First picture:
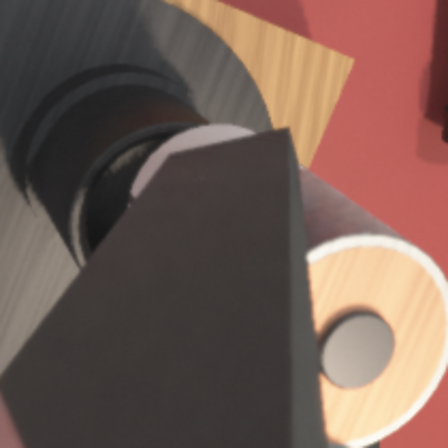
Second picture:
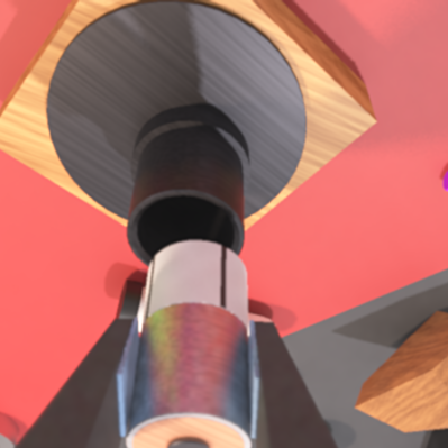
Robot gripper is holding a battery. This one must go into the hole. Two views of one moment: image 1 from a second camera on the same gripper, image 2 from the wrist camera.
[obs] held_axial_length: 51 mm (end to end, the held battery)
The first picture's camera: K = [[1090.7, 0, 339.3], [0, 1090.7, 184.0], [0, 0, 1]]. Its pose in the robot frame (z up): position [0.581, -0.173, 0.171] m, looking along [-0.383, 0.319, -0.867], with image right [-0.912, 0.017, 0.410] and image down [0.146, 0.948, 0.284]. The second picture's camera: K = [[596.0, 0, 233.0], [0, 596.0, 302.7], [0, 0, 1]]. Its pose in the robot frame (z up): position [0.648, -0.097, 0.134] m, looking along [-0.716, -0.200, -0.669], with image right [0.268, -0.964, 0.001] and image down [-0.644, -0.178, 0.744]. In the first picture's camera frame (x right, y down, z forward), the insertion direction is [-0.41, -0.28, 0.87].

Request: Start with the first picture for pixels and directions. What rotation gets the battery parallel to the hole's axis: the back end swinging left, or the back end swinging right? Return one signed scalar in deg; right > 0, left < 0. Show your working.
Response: Tip at [212, 208]
50 mm back along its center line: [354, 347]
If it were straight, that would be at [354, 347]
The difference has a component of 0.0 px left
At about 8.48 px/mm, that's 0.0 / 8.48 = 0.0 mm
Its back end leans asin(0.0 / 50) = 0° that way
Final answer: 0
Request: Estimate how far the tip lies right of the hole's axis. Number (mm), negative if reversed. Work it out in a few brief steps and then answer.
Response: Tip at [212, 208], hole at [172, 221]
Gap along the axis ≈ 9.6 mm
Pushed straight in, it lands at [193, 190]
Its miss has a component of 22.6 px right
Scale that way ≈ 6.24 px/mm
Offset = 22.6 / 6.24 = 3.6 mm
Final answer: 3.6
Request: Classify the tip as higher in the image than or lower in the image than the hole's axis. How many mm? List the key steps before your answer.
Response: Tip at [212, 208], hole at [172, 221]
Gap along the axis ≈ 9.6 mm
Pushed straight in, it lands at [193, 190]
Its miss has a component of 28.7 px up in the image
Scale that way ≈ 6.03 px/mm
Offset = 28.7 / 6.03 = 4.8 mm
Final answer: Higher, 4.8 mm
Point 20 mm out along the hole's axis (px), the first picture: [212, 266]
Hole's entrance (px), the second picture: [185, 238]
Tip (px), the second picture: [198, 276]
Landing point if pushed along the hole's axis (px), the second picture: [199, 251]
